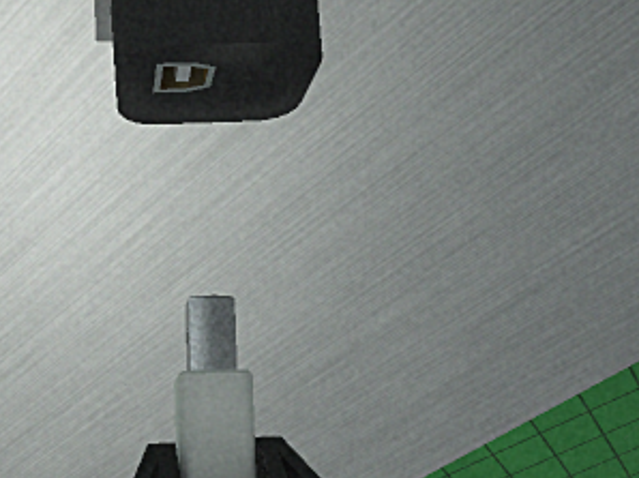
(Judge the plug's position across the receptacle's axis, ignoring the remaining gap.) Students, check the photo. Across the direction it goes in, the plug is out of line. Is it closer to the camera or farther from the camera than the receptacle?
Closer

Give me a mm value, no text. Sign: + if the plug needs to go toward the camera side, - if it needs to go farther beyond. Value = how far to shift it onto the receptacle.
-5.2

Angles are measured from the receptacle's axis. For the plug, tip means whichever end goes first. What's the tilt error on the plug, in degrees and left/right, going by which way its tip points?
2° right

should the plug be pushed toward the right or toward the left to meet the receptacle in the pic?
toward the left

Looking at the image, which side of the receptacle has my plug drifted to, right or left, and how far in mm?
Right, 1.6 mm

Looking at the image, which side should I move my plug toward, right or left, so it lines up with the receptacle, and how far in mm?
Left, 1.6 mm
